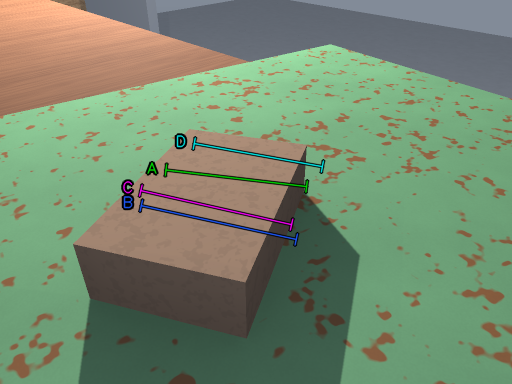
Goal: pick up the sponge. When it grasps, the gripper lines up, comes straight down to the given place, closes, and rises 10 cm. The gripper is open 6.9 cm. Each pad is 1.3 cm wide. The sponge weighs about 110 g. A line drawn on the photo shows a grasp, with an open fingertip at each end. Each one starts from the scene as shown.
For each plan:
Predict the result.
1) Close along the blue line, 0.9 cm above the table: It's held firmly, and lifts cleanly.
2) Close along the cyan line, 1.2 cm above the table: It slips out as the fingers close.
